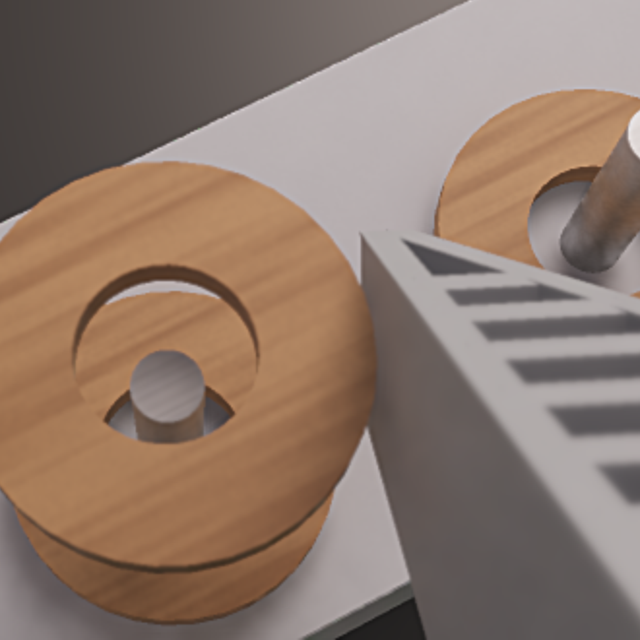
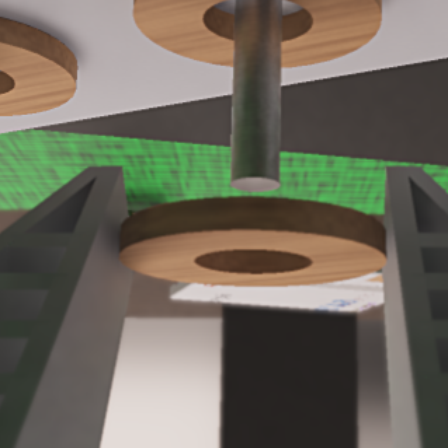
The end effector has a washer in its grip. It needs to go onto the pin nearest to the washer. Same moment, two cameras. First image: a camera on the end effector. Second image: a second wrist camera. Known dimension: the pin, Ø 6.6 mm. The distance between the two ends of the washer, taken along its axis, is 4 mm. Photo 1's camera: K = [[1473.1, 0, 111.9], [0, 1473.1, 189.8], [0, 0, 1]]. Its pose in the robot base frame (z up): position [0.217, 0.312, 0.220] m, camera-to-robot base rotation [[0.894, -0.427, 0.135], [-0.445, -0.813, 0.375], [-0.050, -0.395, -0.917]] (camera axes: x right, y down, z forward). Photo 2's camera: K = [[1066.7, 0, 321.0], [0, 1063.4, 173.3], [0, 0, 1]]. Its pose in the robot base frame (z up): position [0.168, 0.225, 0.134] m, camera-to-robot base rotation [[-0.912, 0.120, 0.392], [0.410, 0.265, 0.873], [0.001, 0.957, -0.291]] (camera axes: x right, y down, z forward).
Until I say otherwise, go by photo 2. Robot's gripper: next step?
It's lined up and straight, so guide it straight on.
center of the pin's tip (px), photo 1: (167, 385)
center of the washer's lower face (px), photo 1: (166, 366)
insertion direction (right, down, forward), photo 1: [0.05, 0.40, 0.92]
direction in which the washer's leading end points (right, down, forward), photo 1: [0.05, 0.40, 0.92]
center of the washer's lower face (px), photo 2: (254, 230)
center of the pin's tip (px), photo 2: (255, 184)
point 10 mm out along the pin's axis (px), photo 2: (253, 259)
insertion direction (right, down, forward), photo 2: [0.00, -0.96, 0.29]
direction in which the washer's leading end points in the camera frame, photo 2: [0.00, -0.96, 0.29]
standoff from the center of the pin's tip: 6.3 mm
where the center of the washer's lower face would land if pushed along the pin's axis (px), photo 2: (255, 184)
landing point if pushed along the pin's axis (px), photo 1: (167, 387)
